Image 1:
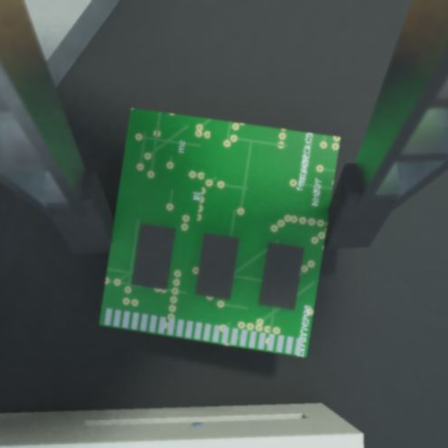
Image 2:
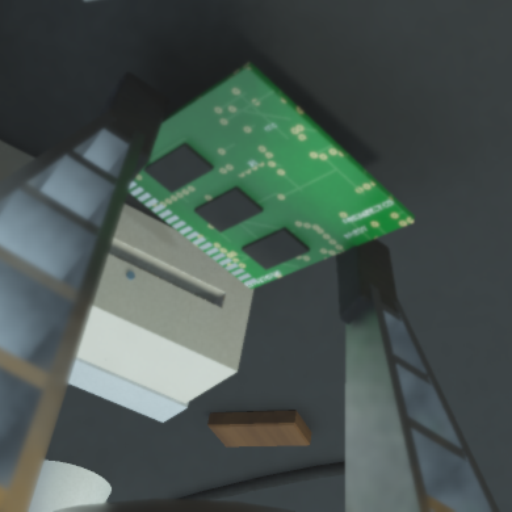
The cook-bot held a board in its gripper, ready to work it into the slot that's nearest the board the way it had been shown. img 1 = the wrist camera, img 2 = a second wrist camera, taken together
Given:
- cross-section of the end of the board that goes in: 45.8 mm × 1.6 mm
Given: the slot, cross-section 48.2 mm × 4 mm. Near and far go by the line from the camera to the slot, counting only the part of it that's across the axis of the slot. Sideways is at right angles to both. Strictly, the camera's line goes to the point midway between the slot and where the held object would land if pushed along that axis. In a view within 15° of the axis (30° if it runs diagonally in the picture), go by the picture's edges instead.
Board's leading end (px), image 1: (201, 340)
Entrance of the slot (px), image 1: (196, 419)
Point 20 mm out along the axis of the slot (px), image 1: (194, 328)
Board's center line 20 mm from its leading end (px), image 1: (215, 250)
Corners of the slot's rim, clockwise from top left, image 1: (86, 420), (302, 413), (306, 418), (84, 425)
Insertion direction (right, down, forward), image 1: [0.02, 1.00, -0.02]
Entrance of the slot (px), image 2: (136, 257)
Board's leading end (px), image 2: (178, 228)
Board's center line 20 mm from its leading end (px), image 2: (237, 197)
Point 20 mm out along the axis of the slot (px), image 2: (178, 219)
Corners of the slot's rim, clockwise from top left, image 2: (43, 204), (225, 293), (221, 307), (37, 218)
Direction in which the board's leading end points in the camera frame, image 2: [-0.70, 0.39, 0.60]
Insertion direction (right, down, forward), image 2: [-0.58, 0.52, 0.63]
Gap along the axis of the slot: 17.1 mm
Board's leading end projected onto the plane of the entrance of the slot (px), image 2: (142, 260)
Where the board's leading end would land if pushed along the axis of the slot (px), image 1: (203, 419)

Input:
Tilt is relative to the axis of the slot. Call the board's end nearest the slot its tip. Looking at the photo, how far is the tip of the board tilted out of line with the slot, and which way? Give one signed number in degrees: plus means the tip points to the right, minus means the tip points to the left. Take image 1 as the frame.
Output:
-10°

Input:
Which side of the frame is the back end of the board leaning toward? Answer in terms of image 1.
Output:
Right

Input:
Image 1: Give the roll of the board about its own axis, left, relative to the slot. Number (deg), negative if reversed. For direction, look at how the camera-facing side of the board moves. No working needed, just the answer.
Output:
6

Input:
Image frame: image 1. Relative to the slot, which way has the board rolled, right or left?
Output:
Left

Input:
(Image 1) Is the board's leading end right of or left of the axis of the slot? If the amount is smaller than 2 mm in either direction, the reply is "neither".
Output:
neither

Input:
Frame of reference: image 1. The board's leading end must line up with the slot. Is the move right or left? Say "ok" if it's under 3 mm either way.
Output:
ok

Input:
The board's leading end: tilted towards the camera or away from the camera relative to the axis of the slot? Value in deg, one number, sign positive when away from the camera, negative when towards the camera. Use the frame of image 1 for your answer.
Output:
2

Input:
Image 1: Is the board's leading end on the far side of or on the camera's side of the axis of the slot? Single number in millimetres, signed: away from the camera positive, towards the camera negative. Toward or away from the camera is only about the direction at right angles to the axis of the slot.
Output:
0.2
